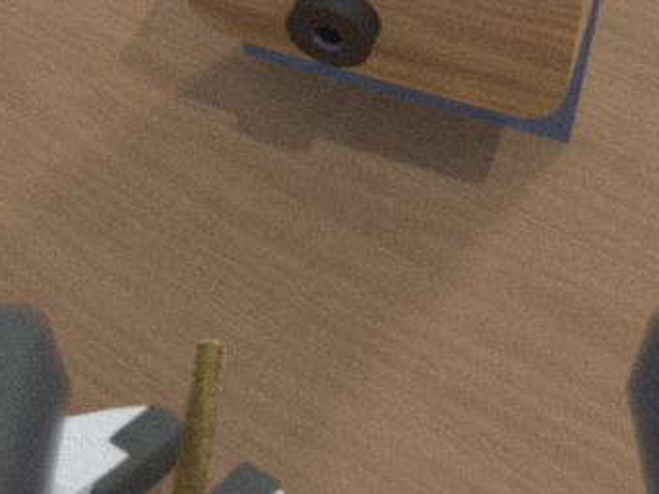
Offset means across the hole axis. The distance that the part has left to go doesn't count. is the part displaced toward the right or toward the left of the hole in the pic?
toward the right
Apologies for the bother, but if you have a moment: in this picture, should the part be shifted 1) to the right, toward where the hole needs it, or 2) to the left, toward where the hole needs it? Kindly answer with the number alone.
2
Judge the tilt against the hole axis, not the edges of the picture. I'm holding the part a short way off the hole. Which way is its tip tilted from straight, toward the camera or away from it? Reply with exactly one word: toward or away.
away
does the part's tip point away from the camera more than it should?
yes
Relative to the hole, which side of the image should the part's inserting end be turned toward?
Right
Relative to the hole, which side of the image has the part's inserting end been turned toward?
Left
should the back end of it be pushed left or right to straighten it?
left
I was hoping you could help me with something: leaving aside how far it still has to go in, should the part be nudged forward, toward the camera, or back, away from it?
forward
